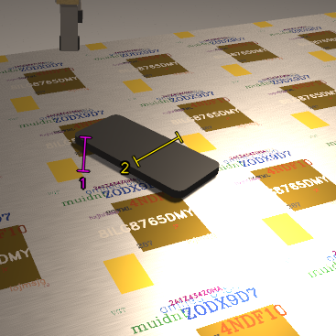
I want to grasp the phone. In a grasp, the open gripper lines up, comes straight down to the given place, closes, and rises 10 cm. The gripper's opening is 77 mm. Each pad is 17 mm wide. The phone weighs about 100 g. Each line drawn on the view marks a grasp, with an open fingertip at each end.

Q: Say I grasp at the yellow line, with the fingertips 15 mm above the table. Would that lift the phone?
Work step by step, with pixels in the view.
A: Open fingertips: (136, 161) and (179, 137)
Way in: clear.
Between the pads: nothing. They close 5 mm short of it.
Answer: No.
